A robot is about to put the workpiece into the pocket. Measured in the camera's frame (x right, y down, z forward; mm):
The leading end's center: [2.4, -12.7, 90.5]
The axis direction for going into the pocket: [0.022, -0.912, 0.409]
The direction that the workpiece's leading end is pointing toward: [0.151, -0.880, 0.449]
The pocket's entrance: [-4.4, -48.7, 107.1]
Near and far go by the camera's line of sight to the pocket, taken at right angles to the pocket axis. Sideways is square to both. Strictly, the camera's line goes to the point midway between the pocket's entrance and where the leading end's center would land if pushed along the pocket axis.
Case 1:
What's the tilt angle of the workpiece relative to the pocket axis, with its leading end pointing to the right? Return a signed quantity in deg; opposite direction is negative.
8
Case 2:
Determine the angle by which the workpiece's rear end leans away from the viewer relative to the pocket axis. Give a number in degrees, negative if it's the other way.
-3
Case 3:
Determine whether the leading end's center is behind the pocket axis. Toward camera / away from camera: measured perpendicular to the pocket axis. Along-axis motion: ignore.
No
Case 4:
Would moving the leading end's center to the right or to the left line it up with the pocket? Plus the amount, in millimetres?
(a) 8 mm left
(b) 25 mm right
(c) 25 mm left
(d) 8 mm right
a
